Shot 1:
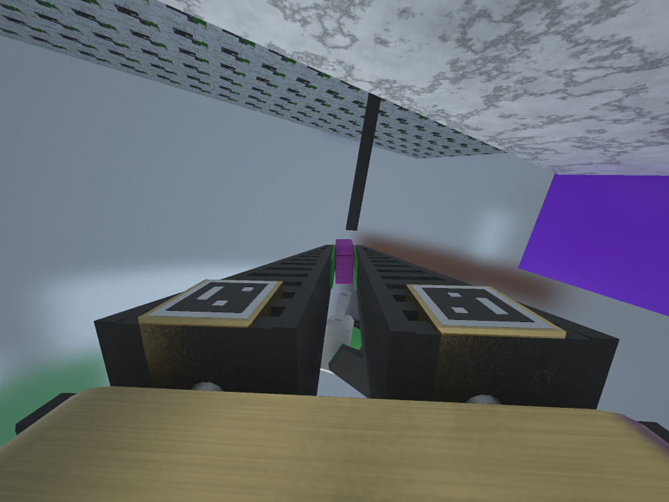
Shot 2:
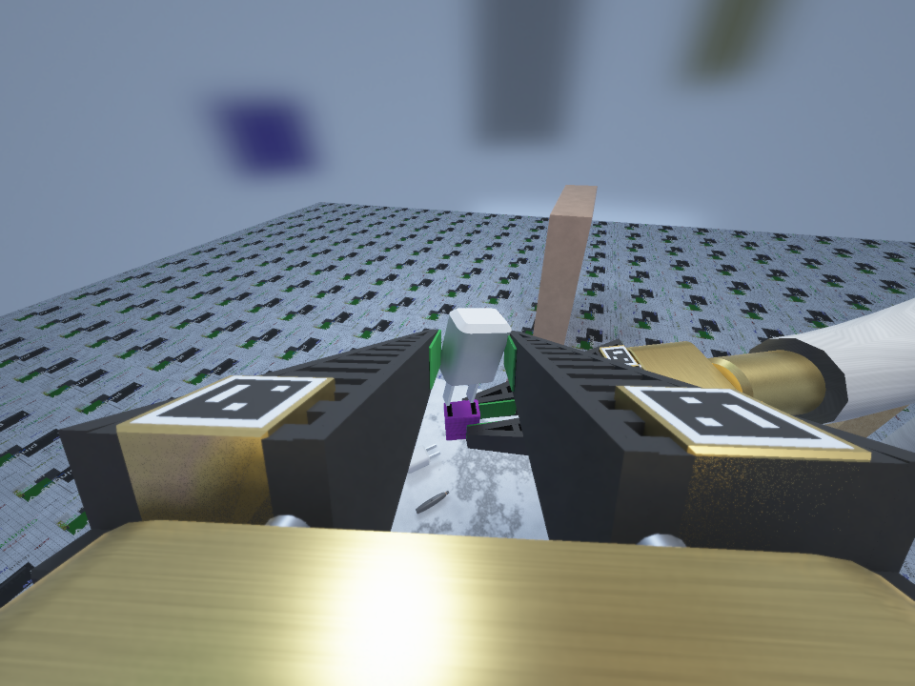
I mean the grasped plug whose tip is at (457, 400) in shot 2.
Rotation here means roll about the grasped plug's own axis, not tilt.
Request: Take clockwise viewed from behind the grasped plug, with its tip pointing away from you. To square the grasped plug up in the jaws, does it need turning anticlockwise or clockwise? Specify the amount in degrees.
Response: clockwise, 23°
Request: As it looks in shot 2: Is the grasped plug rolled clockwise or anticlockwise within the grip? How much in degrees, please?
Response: anticlockwise, 23°
